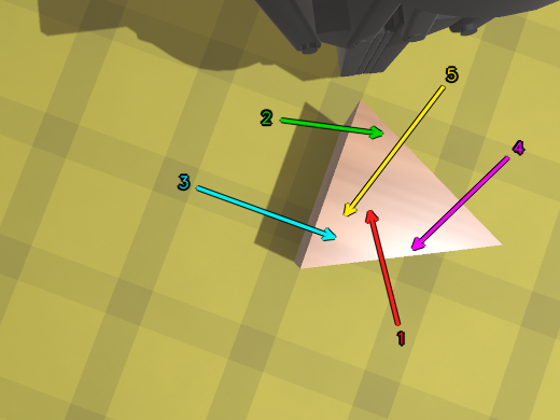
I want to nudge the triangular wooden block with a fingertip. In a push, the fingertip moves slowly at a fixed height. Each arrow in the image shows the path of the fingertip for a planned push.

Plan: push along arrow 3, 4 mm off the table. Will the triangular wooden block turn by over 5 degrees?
Yes.
